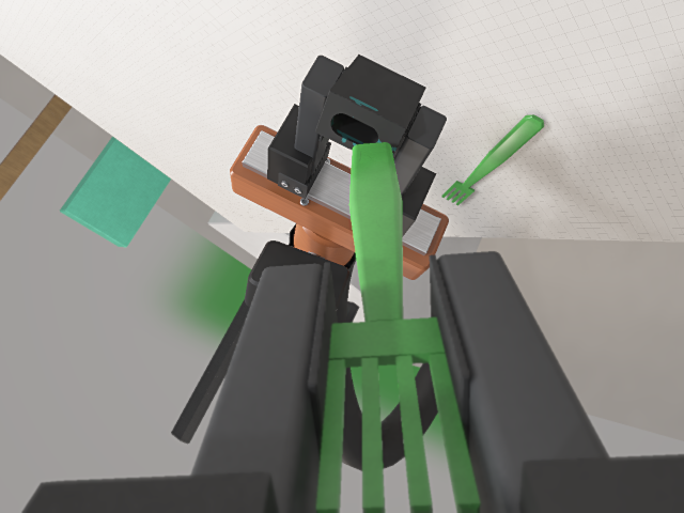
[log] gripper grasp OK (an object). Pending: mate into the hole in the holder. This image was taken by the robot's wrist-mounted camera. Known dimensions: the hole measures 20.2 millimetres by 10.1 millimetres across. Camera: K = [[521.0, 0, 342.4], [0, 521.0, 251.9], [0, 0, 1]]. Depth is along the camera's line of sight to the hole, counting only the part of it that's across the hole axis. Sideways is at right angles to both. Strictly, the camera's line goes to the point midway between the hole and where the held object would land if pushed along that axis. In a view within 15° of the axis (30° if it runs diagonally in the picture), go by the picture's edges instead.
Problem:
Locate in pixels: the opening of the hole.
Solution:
[354, 131]
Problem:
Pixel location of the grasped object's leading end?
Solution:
[371, 147]
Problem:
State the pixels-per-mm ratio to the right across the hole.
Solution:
2.6
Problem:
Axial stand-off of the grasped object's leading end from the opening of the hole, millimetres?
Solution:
3.5 mm
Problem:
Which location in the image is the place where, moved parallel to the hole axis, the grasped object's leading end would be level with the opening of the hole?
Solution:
[374, 142]
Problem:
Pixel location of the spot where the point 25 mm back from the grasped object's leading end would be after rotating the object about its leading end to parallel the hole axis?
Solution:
[352, 181]
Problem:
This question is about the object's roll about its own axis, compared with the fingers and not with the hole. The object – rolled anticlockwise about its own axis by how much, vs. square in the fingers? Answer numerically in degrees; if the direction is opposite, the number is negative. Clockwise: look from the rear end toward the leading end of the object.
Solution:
0
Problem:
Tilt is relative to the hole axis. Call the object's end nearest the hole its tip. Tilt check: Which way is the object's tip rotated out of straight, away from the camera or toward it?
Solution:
The tip is rotated 21° away from the camera.
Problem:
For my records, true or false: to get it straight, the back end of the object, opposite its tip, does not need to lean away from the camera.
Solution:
False
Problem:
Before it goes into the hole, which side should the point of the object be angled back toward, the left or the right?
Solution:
It should be angled back toward the right.
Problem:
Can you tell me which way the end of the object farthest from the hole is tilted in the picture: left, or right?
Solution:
Right
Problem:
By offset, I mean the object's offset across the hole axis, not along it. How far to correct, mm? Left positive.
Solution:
8.9 mm
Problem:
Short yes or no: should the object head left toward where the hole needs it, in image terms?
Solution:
Yes
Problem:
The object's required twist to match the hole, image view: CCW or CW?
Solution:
CW
